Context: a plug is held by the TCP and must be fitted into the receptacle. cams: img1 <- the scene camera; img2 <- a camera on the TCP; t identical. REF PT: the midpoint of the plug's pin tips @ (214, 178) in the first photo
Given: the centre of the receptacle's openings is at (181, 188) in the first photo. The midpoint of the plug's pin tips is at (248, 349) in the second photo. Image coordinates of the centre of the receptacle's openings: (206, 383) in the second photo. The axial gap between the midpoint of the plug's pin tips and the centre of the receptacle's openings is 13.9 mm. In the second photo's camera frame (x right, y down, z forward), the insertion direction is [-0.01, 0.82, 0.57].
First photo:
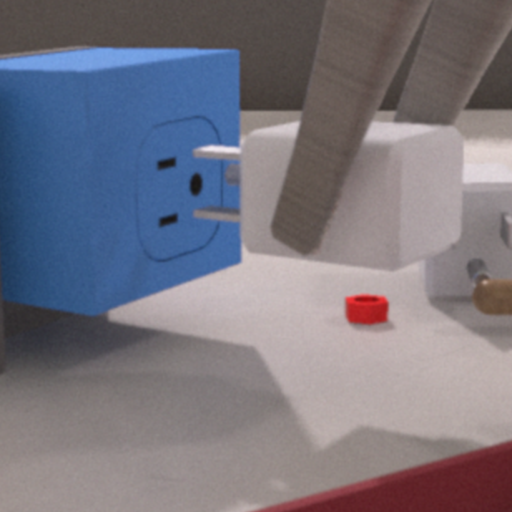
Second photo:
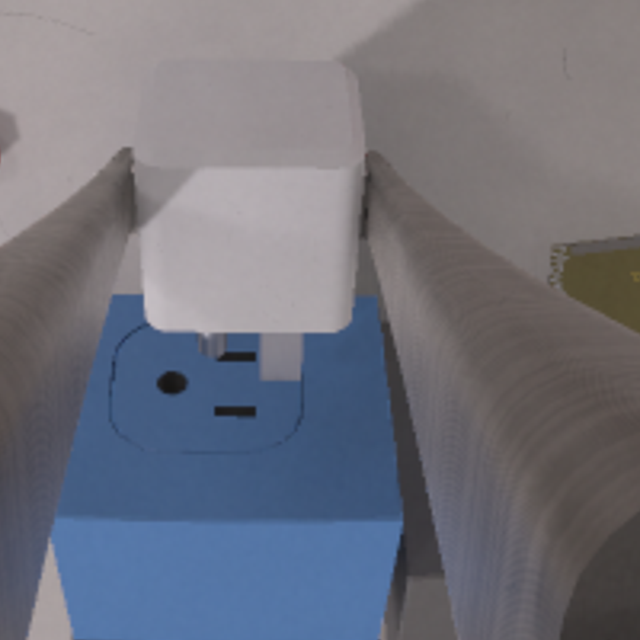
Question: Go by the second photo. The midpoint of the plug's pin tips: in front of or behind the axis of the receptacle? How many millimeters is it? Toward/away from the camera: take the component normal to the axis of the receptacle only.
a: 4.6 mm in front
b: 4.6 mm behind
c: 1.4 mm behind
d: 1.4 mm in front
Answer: a
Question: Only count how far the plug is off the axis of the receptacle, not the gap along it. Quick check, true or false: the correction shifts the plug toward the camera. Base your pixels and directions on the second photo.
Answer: False
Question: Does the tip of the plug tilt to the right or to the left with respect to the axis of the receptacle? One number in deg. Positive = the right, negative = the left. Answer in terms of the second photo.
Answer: 0.4
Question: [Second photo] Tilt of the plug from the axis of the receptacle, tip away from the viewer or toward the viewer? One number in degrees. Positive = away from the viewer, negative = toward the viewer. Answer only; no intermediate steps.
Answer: -0.4
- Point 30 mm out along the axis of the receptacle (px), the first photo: (298, 199)
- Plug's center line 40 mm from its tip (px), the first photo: (387, 193)
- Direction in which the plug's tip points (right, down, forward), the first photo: [-0.77, -0.12, 0.63]
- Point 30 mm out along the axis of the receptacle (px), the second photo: (203, 258)
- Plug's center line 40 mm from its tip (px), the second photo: (249, 155)
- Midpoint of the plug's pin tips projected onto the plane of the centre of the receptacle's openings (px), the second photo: (247, 403)
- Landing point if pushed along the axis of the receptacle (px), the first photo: (161, 173)
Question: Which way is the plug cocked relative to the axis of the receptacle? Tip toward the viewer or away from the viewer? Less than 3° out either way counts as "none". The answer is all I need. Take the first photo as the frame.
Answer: none
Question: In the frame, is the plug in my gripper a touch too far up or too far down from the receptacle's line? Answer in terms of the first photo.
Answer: up
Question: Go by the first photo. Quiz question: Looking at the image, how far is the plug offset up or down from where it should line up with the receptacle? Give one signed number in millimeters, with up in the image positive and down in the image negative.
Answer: +2.9 mm
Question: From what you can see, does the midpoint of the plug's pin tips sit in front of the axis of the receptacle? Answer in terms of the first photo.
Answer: Yes
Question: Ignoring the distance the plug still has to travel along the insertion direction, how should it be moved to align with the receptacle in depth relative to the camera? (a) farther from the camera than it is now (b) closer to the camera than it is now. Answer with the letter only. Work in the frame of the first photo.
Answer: a
